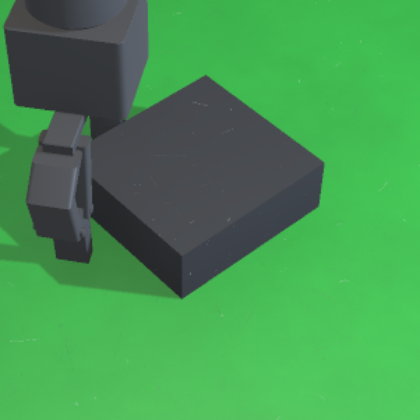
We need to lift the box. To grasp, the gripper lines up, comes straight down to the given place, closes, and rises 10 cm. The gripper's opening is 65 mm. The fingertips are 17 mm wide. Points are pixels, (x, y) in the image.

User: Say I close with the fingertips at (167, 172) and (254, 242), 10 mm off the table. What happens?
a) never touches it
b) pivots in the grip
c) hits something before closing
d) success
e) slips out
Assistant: c
